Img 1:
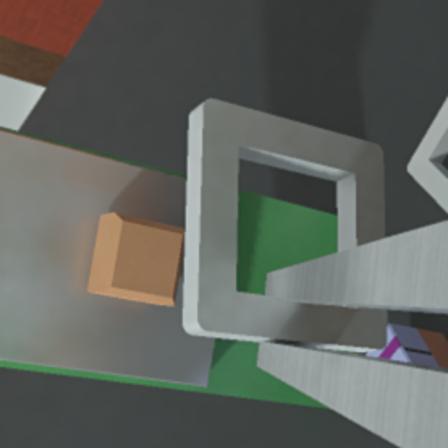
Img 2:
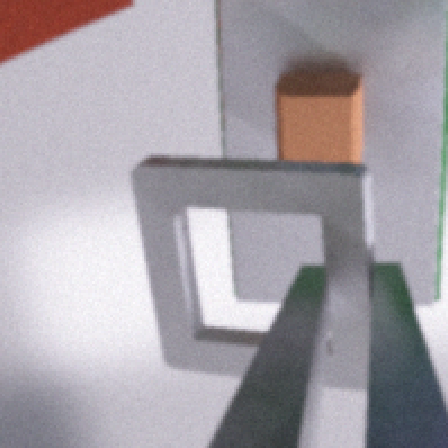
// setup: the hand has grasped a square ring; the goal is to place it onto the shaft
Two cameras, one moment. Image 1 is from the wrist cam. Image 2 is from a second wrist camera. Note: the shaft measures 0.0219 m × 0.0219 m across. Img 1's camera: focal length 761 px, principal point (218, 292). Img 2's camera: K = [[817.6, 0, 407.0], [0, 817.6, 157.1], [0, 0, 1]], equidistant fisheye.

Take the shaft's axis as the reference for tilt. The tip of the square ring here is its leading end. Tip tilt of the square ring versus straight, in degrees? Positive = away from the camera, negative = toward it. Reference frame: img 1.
-5°

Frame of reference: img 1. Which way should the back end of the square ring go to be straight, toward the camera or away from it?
Toward the camera, by 5°.
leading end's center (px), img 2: (262, 267)
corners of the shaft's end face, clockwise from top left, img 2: (281, 96), (352, 97), (352, 163), (283, 161)
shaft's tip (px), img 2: (317, 130)
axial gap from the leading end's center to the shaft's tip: 69.5 mm
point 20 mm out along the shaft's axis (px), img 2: (309, 160)

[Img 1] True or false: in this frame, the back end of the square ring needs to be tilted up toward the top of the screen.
False

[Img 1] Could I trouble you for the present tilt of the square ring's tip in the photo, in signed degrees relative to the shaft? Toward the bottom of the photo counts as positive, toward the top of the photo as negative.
+10°
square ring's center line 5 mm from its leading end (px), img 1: (297, 229)
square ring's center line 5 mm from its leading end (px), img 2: (253, 281)
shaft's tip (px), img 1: (147, 260)
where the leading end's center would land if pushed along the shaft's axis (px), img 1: (148, 246)
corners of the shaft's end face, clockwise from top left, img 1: (122, 220), (183, 234), (172, 298), (111, 287)
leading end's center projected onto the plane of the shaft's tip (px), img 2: (302, 131)
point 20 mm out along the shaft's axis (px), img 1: (177, 259)
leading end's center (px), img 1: (282, 235)

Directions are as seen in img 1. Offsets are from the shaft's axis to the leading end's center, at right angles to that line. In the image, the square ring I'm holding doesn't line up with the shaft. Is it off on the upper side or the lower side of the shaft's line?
upper

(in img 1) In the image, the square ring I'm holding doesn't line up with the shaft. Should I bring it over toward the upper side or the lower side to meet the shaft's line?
lower

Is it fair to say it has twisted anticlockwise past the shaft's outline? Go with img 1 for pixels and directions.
Yes

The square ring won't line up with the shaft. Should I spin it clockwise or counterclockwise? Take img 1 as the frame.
Spin it 3° clockwise.

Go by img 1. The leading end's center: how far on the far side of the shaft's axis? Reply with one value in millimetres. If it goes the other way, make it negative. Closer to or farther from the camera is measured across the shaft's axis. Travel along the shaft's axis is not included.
0.6

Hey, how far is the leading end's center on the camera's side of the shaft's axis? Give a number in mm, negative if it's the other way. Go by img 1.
-0.6

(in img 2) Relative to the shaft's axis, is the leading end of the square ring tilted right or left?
right
